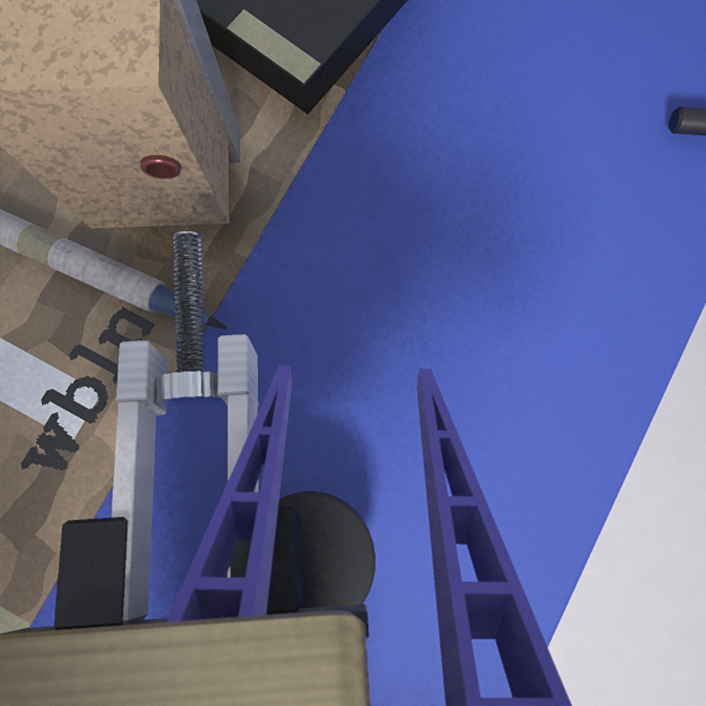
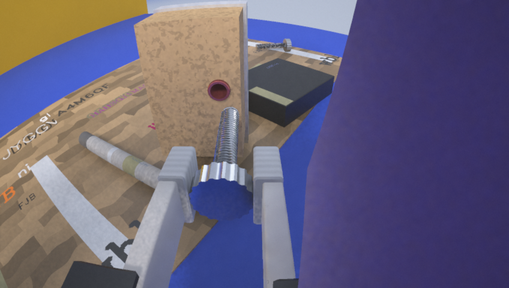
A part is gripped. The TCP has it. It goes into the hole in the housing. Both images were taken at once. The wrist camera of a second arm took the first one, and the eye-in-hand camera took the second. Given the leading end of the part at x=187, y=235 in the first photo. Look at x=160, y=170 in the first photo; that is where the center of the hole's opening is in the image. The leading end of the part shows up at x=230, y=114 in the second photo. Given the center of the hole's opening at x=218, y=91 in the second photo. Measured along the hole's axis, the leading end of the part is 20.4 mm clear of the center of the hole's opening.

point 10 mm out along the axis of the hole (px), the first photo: x=160, y=202
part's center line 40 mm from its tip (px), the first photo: x=190, y=370
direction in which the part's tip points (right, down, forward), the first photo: [-0.08, -0.98, 0.20]
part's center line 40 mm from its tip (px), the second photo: x=223, y=180
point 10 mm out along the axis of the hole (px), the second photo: x=215, y=101
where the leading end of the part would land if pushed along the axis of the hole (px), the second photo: x=234, y=92
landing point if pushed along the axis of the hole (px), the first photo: x=187, y=171
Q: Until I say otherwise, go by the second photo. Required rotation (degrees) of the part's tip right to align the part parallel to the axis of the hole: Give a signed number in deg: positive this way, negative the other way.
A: 2
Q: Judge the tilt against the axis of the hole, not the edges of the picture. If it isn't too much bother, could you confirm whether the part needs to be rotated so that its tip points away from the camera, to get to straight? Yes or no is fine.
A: No
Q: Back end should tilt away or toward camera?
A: away
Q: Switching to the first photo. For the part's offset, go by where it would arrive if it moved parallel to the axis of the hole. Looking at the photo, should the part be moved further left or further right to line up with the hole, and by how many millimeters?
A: Further left, 7.7 mm
